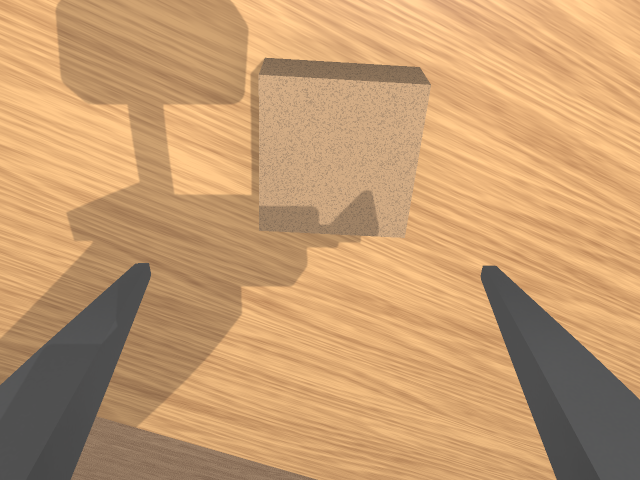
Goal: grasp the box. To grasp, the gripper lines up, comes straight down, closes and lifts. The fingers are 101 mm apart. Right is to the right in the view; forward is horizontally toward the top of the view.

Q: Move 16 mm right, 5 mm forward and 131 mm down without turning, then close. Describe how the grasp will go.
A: It's held firmly, and lifts cleanly.
